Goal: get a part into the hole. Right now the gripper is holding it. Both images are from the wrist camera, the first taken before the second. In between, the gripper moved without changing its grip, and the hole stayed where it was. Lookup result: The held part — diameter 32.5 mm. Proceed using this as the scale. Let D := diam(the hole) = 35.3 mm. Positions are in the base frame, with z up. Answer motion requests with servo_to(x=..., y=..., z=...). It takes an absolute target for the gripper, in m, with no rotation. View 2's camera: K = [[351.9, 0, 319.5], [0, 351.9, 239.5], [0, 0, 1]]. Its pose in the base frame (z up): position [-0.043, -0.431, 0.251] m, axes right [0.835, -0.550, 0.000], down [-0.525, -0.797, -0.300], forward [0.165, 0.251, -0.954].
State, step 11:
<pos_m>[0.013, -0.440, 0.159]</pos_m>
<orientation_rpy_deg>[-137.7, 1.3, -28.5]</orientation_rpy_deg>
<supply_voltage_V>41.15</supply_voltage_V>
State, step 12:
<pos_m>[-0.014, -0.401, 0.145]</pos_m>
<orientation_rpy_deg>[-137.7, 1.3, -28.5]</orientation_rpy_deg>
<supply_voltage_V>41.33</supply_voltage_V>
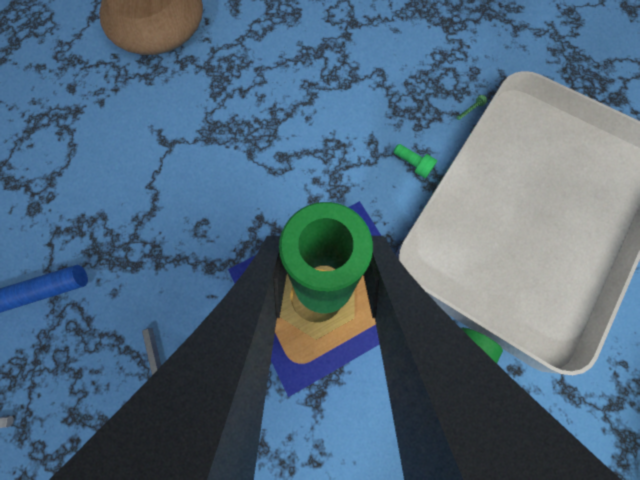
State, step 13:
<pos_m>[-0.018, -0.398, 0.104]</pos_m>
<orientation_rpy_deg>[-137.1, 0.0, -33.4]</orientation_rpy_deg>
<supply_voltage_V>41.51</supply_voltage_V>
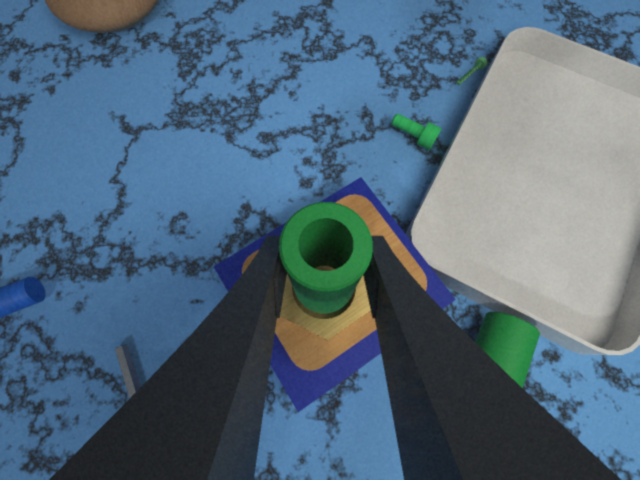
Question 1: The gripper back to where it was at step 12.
servo_to(x=-0.014, y=-0.401, z=0.145)
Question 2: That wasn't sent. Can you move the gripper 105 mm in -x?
servo_to(x=-0.123, y=-0.398, z=0.104)
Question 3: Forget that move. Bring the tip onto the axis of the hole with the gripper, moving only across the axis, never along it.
servo_to(x=-0.019, y=-0.399, z=0.104)
